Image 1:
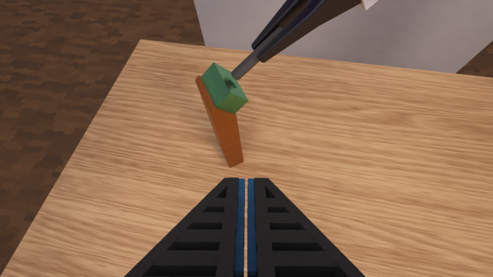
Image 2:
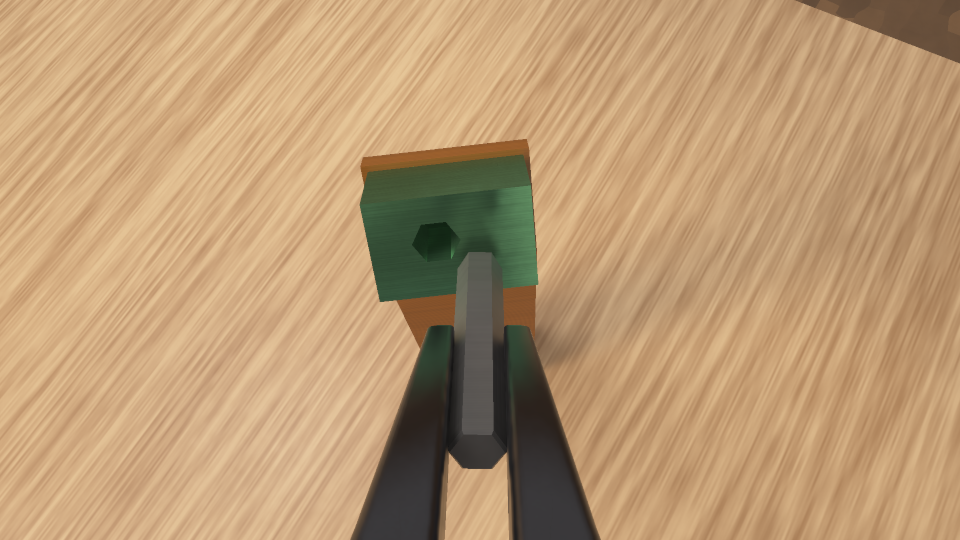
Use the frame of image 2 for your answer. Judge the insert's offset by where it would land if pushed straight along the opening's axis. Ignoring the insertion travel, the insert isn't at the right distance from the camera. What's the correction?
Bring it closer to the camera.

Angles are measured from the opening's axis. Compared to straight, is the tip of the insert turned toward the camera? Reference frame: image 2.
Yes

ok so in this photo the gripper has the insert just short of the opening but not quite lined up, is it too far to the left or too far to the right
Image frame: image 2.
too far to the right

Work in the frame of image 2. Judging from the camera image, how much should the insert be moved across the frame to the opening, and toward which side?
9.8 mm toward the left

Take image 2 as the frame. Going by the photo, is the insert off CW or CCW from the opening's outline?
It's off 7° CW.

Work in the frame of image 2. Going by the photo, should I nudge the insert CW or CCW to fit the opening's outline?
Nudge it 7° CCW.

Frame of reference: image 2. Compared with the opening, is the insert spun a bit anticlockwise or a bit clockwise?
clockwise

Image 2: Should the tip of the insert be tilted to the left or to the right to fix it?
The tip should be tilted to the left.

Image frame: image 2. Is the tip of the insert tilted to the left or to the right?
The tip is tilted to the right.
